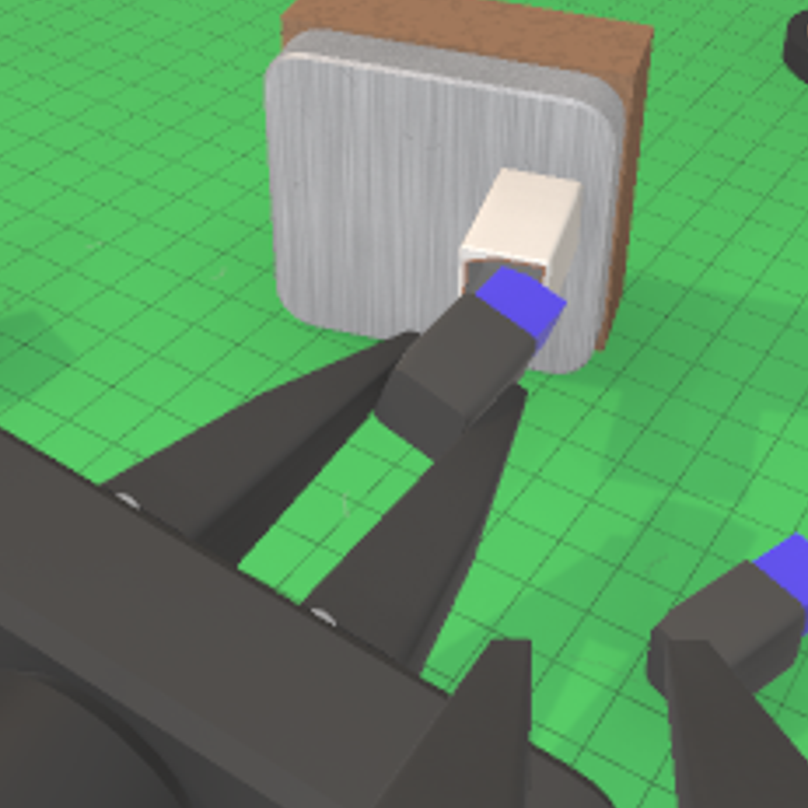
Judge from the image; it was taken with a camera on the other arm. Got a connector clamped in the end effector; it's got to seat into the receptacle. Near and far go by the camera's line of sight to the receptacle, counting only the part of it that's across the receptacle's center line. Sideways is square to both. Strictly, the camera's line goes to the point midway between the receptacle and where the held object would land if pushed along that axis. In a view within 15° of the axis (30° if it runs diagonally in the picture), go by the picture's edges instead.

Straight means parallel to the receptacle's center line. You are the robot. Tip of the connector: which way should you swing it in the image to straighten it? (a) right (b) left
b

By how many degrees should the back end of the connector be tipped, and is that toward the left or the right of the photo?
14°, toward the right.

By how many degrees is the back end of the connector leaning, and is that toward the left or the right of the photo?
14°, toward the left.

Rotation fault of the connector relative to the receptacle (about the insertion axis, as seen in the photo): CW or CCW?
CW

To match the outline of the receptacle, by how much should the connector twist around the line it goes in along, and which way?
Anticlockwise, 19°.

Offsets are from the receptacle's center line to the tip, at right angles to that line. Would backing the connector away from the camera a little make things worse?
No

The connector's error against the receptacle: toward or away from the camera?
Toward

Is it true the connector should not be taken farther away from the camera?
No

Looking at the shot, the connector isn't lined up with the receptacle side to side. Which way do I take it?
Left

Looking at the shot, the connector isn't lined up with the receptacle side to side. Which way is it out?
Right
